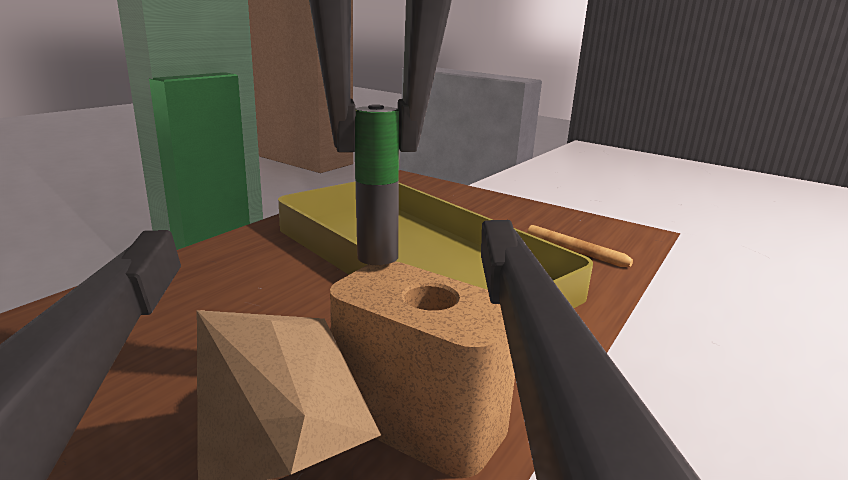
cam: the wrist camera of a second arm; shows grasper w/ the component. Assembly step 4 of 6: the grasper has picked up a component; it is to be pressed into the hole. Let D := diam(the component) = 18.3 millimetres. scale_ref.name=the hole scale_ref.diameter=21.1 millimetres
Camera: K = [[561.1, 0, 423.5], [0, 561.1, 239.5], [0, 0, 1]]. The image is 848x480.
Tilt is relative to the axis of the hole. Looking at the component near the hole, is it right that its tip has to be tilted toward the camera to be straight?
No
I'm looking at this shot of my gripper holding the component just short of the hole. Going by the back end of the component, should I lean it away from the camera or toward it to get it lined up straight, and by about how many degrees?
Toward the camera, 2°
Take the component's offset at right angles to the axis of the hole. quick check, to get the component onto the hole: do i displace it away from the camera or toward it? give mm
toward the camera, 28.3 mm
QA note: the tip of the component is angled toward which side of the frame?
Right
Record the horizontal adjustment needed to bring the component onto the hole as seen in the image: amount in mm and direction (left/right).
22.7 mm right
